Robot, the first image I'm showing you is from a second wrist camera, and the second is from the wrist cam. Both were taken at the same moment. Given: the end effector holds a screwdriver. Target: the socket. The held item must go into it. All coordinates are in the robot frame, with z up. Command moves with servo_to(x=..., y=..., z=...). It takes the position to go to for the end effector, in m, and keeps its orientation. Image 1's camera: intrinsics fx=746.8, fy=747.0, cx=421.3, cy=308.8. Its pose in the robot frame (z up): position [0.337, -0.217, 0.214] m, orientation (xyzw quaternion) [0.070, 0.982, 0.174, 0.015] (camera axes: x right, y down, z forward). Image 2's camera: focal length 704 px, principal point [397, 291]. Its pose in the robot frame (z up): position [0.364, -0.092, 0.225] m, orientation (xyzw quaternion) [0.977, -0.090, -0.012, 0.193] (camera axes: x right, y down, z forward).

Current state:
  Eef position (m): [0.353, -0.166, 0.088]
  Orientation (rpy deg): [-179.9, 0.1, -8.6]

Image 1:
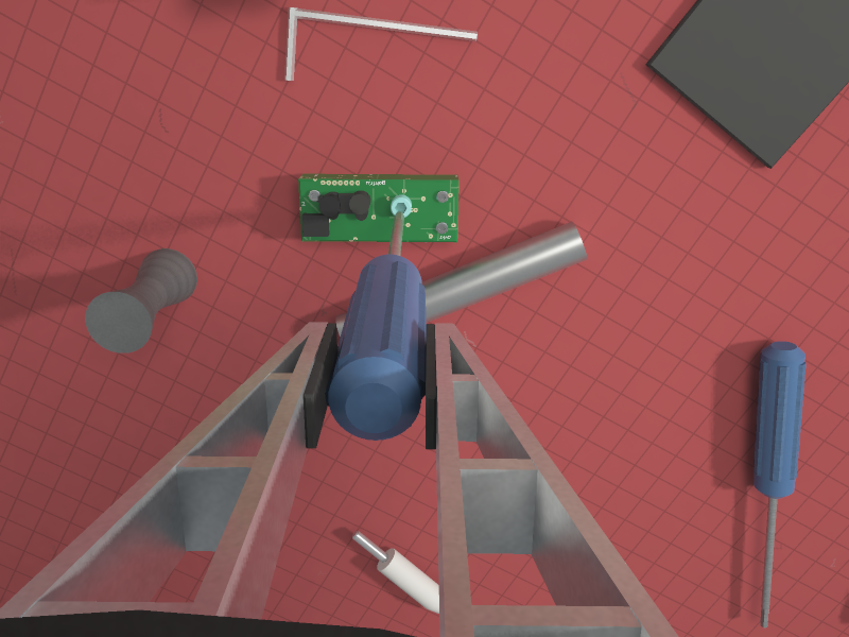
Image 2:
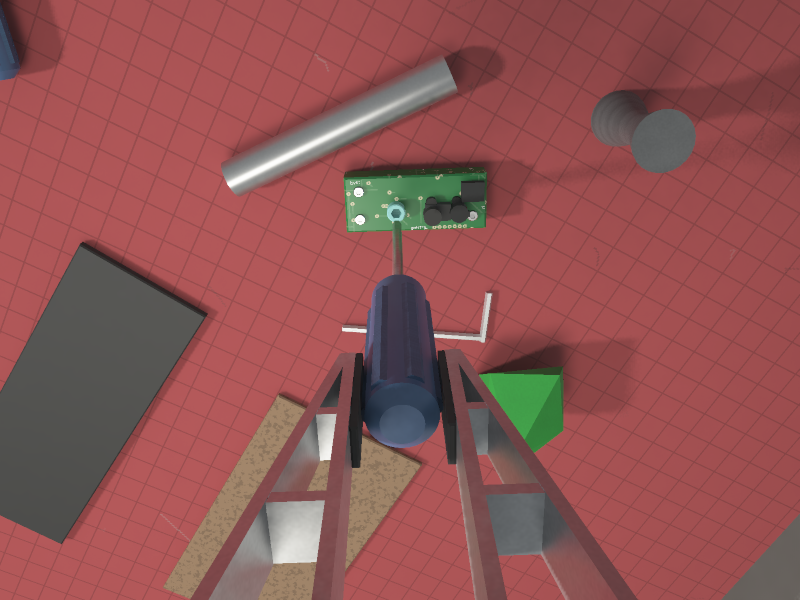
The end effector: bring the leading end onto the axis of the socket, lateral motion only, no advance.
servo_to(x=0.353, y=-0.166, z=0.088)
